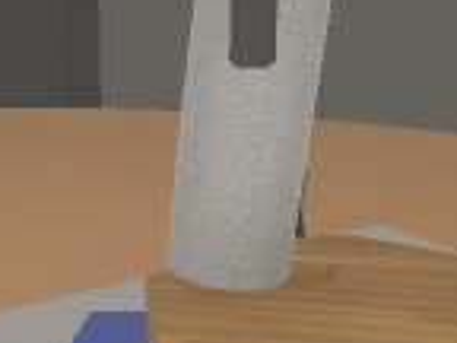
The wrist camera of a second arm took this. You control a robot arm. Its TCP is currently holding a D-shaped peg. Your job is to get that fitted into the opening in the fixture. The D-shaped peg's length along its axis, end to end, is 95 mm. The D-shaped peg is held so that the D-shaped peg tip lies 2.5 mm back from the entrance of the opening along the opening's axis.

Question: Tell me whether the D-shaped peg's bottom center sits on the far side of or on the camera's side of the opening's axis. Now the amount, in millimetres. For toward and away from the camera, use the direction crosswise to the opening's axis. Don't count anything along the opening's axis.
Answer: Can't tell exactly from this view: probably between 11.0 mm to the camera's side and 2.0 mm to the far side. I'd look again from closer, or from another side.

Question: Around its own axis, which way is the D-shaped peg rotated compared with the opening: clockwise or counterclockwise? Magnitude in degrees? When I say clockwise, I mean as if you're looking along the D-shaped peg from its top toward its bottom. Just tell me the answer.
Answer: Counterclockwise, 17°

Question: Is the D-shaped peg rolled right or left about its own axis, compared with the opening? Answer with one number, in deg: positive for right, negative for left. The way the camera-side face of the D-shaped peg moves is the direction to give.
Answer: +17

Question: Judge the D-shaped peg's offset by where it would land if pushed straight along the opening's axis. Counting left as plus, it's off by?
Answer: 15.0 mm

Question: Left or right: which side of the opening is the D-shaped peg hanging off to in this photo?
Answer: left

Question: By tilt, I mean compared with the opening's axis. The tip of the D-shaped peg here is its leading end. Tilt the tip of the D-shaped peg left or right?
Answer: Right

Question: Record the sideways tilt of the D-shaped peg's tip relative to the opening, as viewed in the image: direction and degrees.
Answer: Left, 7°

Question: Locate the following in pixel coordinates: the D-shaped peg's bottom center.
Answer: (228, 267)

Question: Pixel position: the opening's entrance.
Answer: (275, 267)

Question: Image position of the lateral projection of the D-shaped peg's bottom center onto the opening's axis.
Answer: (275, 260)

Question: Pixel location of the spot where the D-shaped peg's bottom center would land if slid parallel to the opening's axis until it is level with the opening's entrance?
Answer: (228, 274)

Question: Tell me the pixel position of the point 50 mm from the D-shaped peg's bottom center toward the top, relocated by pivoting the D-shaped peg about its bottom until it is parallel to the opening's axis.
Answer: (227, 110)
